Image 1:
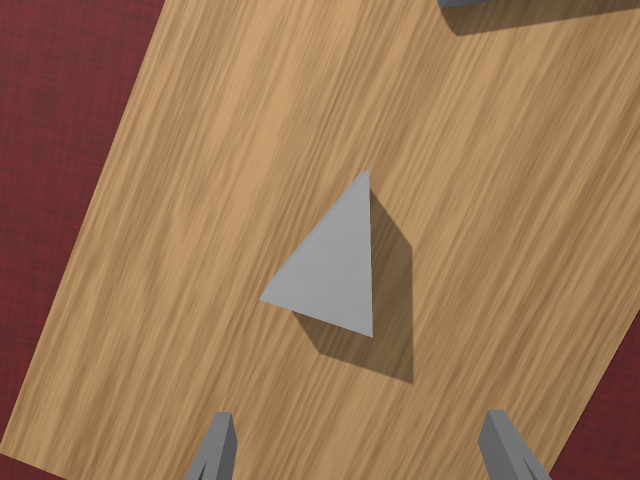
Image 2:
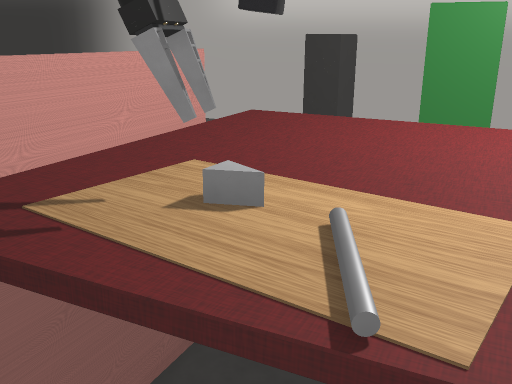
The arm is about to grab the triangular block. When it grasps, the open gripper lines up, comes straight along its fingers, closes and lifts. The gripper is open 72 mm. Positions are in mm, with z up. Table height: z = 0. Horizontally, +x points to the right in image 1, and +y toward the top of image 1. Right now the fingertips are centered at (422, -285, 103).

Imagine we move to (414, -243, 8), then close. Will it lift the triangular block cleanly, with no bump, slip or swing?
Yes

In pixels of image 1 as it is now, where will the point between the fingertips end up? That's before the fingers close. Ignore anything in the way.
(327, 243)
